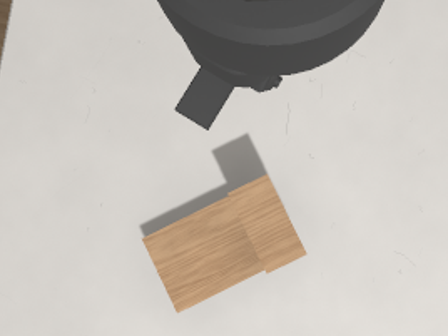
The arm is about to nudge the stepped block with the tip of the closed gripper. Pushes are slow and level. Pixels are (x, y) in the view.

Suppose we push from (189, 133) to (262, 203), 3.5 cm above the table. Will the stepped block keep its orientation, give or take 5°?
No
